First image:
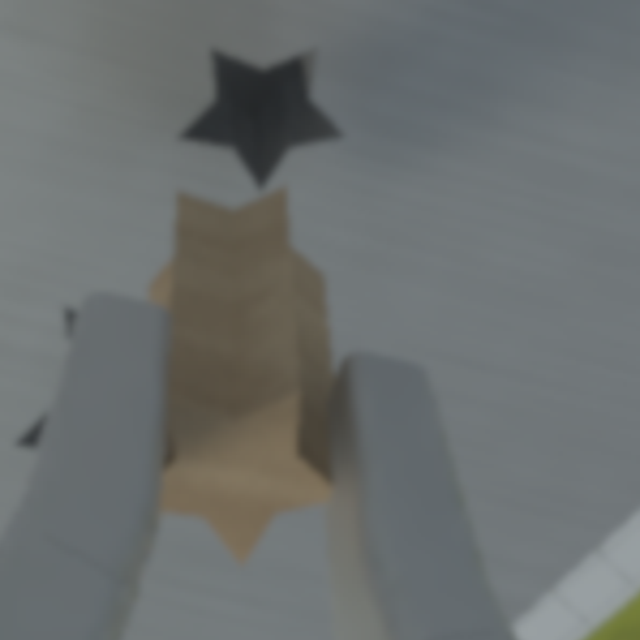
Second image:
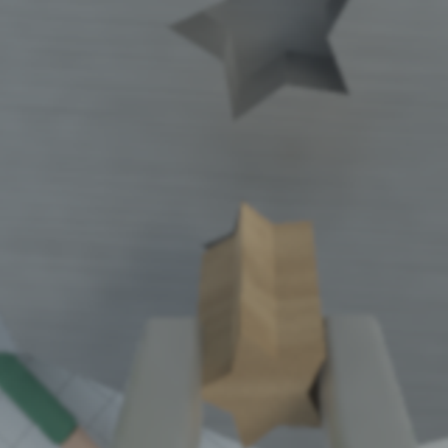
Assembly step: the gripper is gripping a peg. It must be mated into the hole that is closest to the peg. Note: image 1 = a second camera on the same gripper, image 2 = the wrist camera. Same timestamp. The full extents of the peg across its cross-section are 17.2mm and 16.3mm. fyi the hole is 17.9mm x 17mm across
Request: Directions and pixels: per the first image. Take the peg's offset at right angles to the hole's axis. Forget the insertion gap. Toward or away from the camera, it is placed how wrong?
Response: Too far away from the camera
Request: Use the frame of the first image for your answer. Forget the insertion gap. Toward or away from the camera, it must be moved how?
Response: Toward the camera
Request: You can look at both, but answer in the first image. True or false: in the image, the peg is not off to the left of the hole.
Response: False
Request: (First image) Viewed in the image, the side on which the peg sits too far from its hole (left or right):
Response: Left
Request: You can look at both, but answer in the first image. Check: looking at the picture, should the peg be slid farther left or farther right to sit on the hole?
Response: Farther right
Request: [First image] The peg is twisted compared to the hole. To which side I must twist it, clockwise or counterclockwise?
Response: Clockwise
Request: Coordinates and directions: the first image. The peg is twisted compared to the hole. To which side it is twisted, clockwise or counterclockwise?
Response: Counterclockwise
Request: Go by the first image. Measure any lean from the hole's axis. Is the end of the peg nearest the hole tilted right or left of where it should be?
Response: right
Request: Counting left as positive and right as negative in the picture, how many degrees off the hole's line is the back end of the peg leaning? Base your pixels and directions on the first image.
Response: 2°
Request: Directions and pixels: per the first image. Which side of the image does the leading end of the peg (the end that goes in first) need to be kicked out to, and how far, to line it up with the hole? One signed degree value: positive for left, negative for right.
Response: 2°
